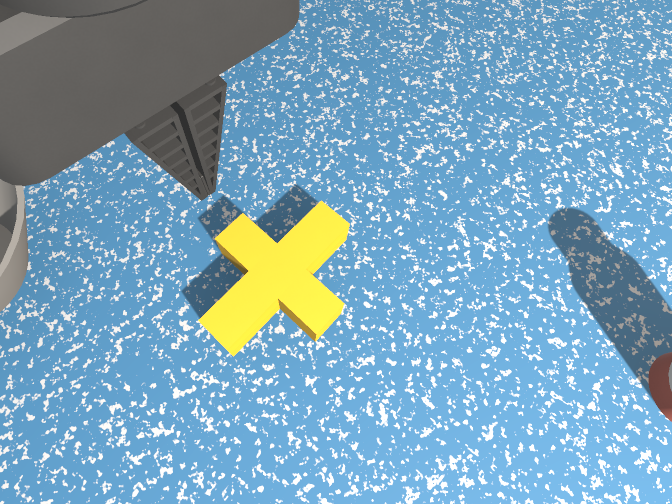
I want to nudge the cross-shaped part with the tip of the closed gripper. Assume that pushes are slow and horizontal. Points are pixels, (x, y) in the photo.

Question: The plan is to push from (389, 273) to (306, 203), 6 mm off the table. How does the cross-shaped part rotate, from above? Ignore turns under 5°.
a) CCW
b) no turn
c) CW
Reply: a
